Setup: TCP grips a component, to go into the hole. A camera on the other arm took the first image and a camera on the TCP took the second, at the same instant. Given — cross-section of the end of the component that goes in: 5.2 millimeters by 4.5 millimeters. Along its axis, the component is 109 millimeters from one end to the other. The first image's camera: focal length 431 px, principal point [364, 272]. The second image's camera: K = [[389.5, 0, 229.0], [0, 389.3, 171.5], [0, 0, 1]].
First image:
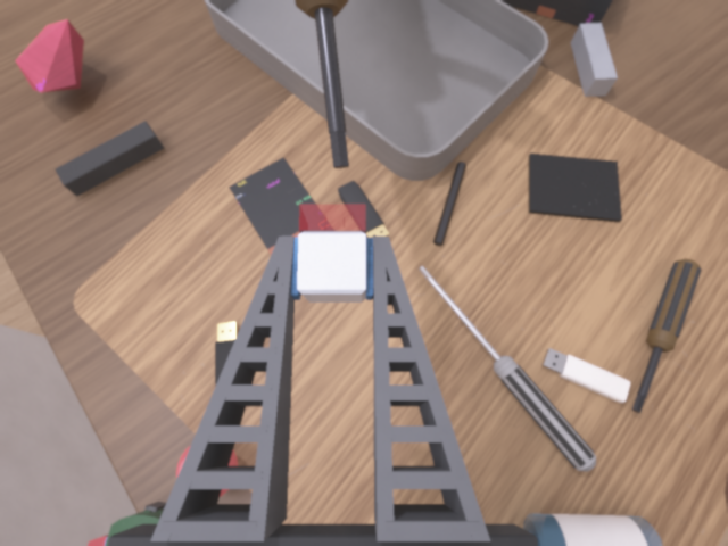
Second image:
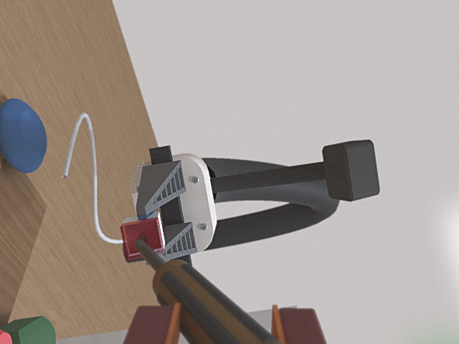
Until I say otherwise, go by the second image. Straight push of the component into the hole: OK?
Not yet. Swing the component's back end 19° to the left and 3° toward the top of the picture, pivoting on its tip. Move the component 1.7 mm toward the bottom of the picture. Then slide it straight in.
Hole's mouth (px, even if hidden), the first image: [334, 215]
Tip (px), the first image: [341, 167]
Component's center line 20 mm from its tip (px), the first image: [333, 96]
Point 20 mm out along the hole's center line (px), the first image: [335, 150]
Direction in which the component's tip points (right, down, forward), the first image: [0.11, 0.99, 0.12]
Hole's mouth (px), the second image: [142, 240]
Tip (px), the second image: [139, 244]
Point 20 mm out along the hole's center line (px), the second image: [138, 251]
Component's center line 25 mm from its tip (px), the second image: [155, 261]
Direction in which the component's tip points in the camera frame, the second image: [-0.46, -0.11, 0.88]
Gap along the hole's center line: 14.6 mm
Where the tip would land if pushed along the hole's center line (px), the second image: [141, 236]
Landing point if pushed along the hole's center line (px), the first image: [341, 215]
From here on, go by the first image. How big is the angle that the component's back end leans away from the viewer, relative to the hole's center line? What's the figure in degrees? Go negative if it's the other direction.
-18
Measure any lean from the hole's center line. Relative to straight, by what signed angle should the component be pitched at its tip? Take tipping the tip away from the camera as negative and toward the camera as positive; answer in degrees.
+18°
